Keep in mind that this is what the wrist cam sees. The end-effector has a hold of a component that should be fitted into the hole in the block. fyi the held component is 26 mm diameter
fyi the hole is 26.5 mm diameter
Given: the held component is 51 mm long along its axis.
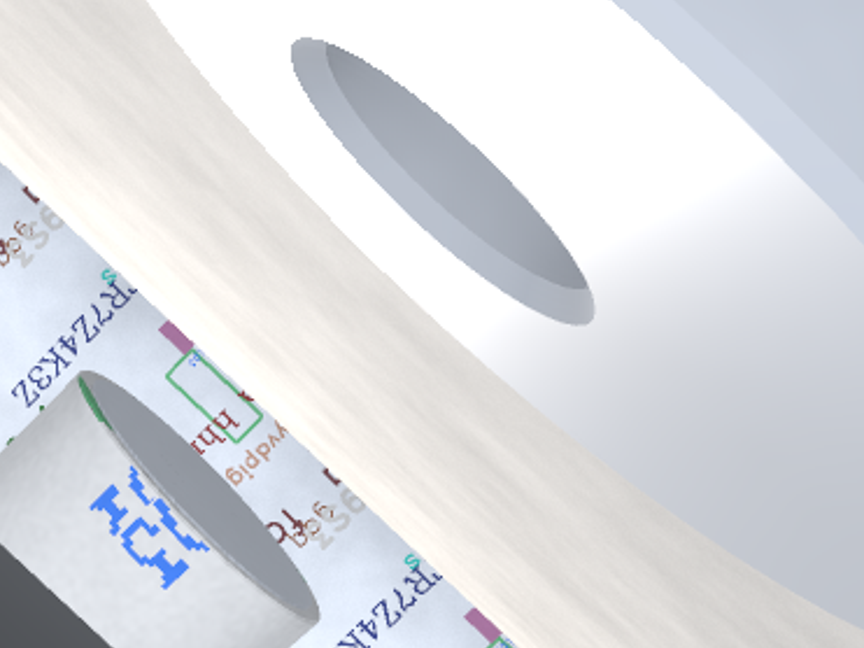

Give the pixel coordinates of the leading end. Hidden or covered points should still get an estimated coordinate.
[204, 491]
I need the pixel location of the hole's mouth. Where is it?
[438, 184]
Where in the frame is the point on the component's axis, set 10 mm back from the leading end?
[108, 581]
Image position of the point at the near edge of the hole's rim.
[468, 149]
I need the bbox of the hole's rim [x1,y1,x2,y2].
[308, 56, 574, 307]
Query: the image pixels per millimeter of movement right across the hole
13.5
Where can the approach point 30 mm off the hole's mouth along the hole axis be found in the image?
[151, 483]
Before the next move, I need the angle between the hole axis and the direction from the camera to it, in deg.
78
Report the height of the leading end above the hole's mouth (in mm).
27.8
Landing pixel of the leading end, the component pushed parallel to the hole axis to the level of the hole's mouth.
[481, 206]
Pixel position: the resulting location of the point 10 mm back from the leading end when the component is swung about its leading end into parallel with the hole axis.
[110, 587]
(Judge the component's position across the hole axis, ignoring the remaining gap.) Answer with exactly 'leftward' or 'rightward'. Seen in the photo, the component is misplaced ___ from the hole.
rightward
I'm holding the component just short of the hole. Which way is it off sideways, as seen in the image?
Right.
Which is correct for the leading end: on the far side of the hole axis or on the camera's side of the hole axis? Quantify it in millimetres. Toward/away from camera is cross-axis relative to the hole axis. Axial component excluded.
4.3 mm to the camera's side
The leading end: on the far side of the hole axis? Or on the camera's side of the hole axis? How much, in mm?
4.3 mm to the camera's side
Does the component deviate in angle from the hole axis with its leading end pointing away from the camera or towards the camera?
Towards
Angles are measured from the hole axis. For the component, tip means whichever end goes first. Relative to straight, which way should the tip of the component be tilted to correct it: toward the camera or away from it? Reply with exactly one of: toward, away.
away
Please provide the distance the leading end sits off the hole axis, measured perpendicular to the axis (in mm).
5.5
